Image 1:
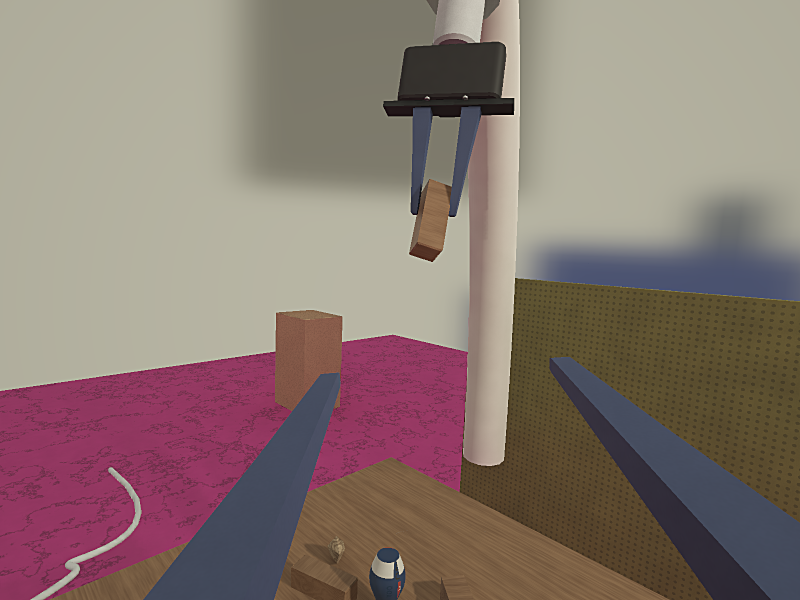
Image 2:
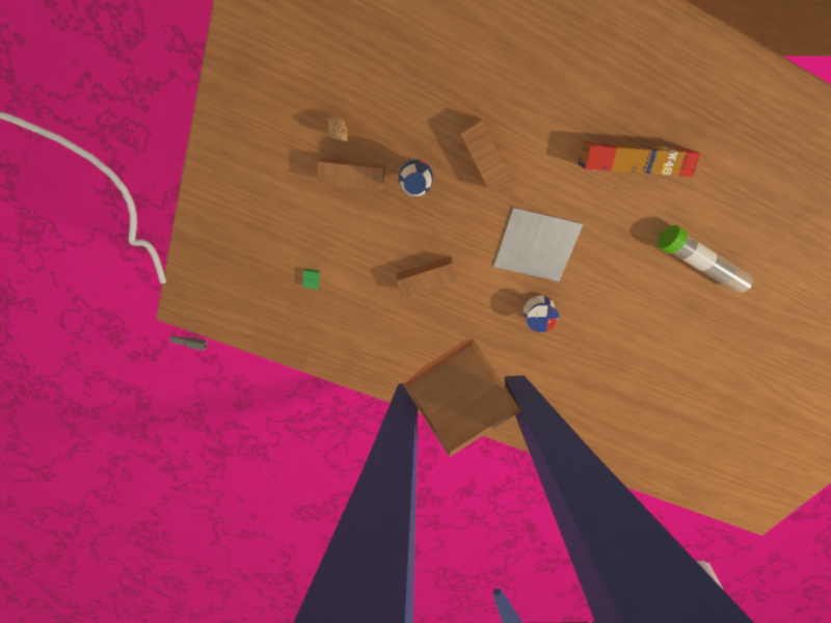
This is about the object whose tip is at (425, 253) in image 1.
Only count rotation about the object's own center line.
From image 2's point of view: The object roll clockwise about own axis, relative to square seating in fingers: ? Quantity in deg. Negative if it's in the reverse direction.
-29

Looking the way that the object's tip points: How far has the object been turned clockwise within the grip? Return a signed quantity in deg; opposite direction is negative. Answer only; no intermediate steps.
-29
